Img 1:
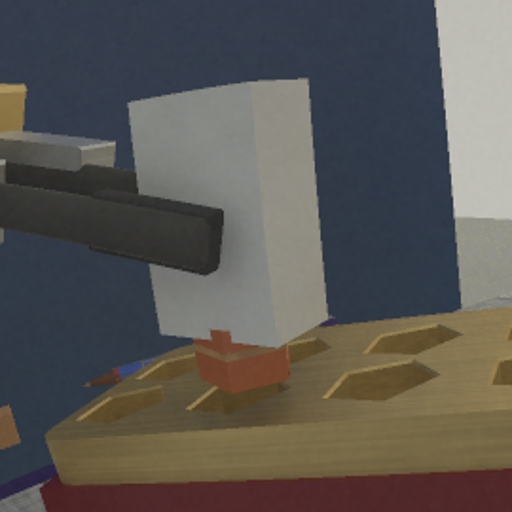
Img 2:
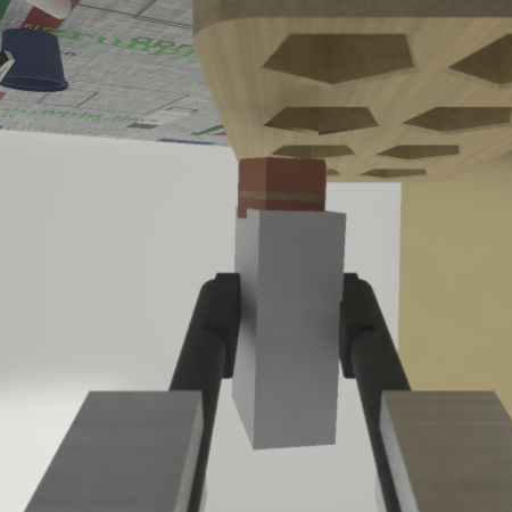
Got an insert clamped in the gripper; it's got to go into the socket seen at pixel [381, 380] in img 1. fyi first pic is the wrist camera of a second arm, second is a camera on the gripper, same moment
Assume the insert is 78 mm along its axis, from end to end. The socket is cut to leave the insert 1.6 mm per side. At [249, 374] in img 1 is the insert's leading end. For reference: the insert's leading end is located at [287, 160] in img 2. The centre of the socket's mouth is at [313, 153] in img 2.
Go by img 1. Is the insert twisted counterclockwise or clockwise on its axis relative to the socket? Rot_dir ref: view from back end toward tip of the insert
Clockwise
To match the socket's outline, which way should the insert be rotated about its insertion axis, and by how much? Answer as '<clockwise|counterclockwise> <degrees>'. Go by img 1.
counterclockwise 13
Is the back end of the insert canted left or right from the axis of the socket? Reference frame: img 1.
Right
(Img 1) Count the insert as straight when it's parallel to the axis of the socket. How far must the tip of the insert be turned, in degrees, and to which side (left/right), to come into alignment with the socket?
6 degrees, right
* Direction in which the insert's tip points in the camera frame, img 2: [0.03, -0.99, -0.15]
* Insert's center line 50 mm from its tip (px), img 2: [281, 329]
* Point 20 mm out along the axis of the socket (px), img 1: [367, 310]
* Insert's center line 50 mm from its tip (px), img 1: [226, 195]
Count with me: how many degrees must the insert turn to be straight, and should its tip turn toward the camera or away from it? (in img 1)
5 degrees, toward the camera.
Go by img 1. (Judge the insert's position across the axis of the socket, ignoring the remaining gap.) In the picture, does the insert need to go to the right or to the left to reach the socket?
It needs to go to the right.
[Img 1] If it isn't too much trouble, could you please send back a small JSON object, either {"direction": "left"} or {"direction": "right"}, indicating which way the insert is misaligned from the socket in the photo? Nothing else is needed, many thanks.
{"direction": "left"}
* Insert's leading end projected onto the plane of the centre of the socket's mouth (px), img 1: [256, 402]
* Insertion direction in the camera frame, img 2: [0.00, -1.00, -0.01]
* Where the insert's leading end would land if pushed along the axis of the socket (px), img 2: [287, 130]
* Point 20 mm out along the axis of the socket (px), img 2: [313, 211]
